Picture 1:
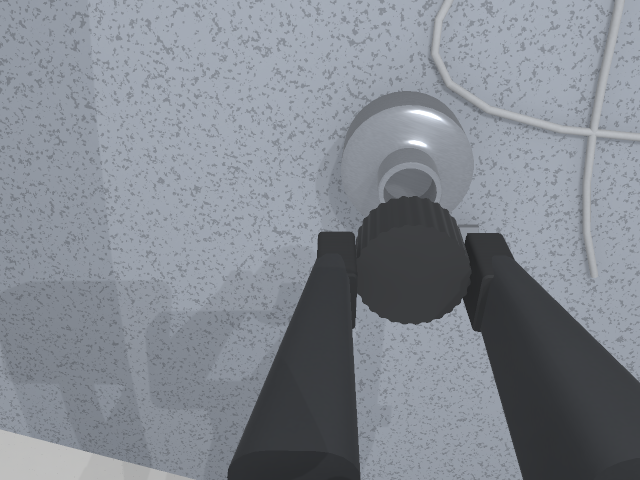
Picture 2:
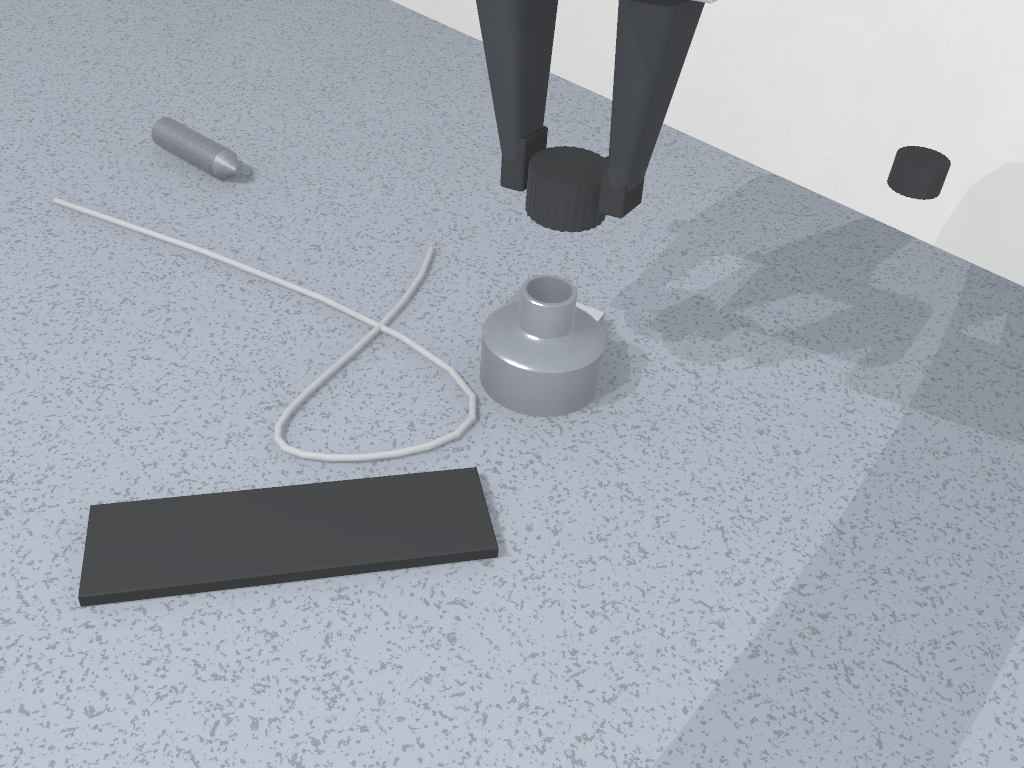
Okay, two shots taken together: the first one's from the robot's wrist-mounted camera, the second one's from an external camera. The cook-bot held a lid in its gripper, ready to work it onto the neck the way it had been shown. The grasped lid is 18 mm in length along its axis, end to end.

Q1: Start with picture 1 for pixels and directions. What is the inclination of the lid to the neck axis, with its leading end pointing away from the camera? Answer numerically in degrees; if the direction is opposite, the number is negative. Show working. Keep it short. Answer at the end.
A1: If it were straight, the lid would be seen about 29° from end-on
It's seen about 28° from end-on
Its back end leans 29 - 28 = 1° nearer to the camera, so its leading end points further from the camera
=> 1
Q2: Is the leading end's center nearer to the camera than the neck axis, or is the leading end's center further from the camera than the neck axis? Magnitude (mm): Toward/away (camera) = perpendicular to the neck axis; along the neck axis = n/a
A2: Further, 0.1 mm
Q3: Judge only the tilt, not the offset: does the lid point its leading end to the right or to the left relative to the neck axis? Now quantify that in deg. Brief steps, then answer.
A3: Leading end at [408, 244]
10 mm back along its center line: [410, 261]
If it were straight, that would be at [410, 262]
The difference has a component of 0.2 px to the left
At about 3.81 px/mm, that's 0.2 / 3.81 = 0.1 mm
Its back end leans asin(0.1 / 10) = 1° that way, so its leading end points to the right
=> Right, 1 deg
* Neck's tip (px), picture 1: [409, 193]
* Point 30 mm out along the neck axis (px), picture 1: [416, 234]
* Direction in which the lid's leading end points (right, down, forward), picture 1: [0.10, -0.45, 0.89]
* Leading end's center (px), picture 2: [565, 210]
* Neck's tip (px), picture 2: [549, 289]
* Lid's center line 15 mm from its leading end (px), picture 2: [569, 173]
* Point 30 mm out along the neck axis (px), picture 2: [557, 221]
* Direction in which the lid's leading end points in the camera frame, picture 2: [-0.07, 0.76, 0.65]
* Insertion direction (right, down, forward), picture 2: [-0.07, 0.77, 0.63]
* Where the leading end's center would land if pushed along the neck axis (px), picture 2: [555, 291]
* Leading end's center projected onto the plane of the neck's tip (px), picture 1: [402, 194]
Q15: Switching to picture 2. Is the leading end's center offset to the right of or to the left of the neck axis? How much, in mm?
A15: Right, 2.6 mm
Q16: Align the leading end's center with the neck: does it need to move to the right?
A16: No
